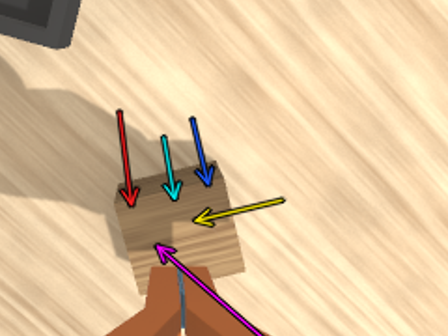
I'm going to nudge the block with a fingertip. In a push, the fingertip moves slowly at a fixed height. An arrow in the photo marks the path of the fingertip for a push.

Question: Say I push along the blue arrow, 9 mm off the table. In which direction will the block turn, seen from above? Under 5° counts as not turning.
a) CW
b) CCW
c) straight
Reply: a
